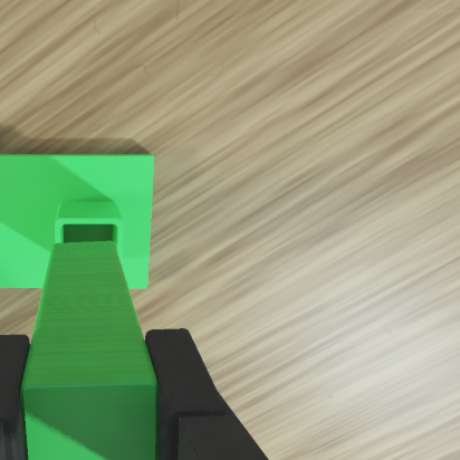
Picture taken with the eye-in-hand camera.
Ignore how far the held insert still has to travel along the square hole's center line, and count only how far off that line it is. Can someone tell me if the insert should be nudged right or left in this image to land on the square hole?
It should be nudged right.
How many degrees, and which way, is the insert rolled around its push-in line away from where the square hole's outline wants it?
3° counterclockwise.
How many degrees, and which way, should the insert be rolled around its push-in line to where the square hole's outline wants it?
3° clockwise.
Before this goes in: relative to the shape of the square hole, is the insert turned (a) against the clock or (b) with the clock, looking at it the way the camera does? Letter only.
a
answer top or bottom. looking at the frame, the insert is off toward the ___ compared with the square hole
bottom
